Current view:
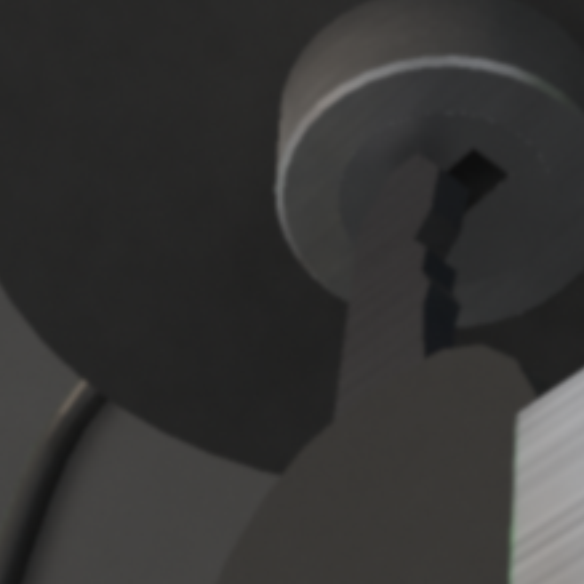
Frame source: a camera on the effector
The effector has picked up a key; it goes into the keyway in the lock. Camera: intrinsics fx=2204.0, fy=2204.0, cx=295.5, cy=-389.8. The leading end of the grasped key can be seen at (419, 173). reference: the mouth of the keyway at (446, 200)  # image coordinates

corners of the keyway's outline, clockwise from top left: (382, 225), (473, 146), (510, 174), (419, 252)
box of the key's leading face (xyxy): [392, 152, 446, 194]
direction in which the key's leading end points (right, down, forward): [0.12, -0.48, 0.87]
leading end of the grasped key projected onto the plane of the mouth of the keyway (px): (419, 161)
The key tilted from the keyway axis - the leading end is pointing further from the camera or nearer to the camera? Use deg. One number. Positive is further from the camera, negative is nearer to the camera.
-4
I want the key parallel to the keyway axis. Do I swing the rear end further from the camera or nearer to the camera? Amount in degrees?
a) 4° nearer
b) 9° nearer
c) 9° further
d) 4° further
a
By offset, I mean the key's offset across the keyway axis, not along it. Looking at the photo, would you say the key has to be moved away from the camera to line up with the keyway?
Yes
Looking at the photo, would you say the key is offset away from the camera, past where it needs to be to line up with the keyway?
No
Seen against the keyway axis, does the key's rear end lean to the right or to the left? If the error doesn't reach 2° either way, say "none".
left
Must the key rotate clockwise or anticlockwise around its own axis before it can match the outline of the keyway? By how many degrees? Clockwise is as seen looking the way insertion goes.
0°
